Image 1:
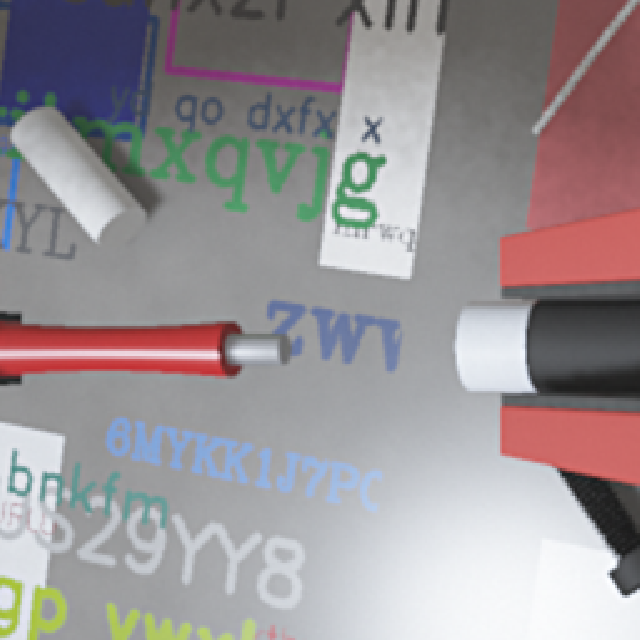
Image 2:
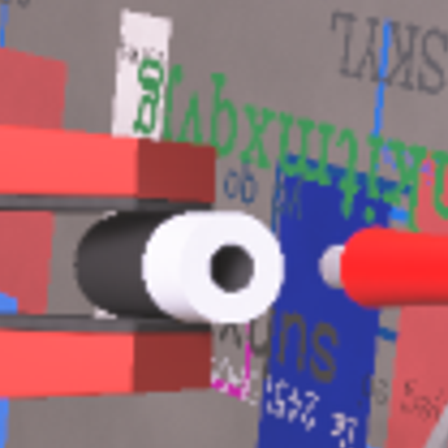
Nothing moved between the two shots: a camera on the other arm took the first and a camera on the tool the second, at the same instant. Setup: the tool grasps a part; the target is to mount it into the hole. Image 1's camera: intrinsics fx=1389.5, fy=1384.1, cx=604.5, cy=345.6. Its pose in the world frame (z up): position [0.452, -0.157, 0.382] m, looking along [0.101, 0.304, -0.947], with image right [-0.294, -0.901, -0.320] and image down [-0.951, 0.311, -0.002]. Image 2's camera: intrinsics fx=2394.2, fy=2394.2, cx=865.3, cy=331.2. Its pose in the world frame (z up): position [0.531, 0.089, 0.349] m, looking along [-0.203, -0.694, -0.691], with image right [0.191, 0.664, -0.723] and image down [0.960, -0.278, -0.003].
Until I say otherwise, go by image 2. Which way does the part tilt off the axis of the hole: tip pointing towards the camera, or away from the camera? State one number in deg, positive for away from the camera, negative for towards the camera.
2

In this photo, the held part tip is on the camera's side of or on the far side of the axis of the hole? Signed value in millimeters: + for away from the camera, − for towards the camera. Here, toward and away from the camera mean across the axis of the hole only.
-1.1

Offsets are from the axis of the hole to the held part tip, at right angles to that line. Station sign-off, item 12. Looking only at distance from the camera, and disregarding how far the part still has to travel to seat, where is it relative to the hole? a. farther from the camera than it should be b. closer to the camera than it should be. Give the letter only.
b
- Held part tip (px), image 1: [285, 349]
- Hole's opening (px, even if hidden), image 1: [473, 346]
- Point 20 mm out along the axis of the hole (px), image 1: [308, 346]
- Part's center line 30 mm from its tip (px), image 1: [53, 348]
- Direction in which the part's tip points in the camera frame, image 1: [0.97, 0.00, -0.24]
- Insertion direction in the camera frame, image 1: [0.96, 0.00, -0.26]
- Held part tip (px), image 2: [339, 266]
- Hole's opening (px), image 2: [231, 268]
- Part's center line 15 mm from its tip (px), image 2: [427, 269]
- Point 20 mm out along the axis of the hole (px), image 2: [337, 271]
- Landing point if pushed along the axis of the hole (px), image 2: [220, 263]
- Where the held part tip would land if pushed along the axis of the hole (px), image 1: [469, 349]

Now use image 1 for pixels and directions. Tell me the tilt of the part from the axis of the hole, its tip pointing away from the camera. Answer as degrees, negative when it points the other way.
2
